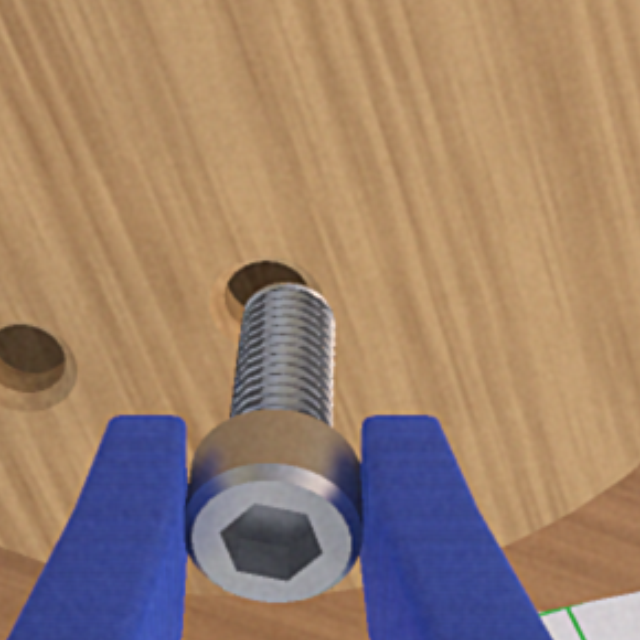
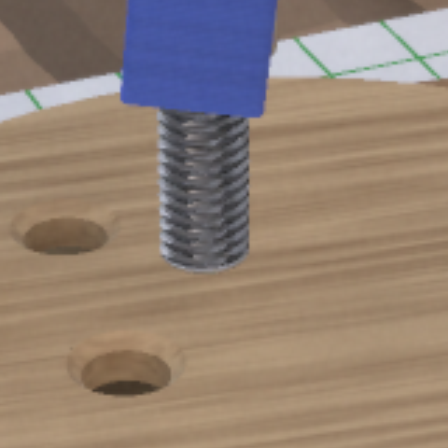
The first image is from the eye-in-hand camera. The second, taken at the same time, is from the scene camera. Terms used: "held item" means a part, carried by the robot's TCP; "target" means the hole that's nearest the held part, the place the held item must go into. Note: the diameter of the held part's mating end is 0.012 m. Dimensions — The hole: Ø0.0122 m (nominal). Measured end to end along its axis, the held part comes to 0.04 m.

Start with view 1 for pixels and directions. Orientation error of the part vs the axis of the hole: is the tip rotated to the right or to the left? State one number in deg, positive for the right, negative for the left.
1
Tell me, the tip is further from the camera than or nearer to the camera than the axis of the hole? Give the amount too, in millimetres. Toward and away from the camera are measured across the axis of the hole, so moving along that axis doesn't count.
nearer, 11.1 mm
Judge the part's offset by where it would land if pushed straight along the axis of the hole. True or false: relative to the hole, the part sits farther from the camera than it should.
False
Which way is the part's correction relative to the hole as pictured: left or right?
Left
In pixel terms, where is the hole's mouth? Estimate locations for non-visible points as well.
[266, 305]
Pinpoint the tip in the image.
[288, 319]
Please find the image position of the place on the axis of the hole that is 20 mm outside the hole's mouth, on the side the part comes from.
[260, 391]
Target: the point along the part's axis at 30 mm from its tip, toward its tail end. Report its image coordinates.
[276, 478]
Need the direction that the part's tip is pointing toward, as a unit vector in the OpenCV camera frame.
[0.07, -0.46, 0.89]
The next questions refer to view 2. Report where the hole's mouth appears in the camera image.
[125, 362]
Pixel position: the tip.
[204, 253]
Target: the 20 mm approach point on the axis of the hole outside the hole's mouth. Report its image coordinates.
[122, 234]
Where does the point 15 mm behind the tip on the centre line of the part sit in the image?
[203, 151]
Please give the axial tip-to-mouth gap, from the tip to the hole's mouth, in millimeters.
19.6 mm
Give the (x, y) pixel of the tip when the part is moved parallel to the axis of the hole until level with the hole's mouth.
[205, 379]
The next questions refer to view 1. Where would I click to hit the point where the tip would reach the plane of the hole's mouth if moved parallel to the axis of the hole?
[292, 238]
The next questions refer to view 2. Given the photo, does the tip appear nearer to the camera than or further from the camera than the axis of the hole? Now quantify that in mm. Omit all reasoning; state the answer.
nearer, 4.4 mm
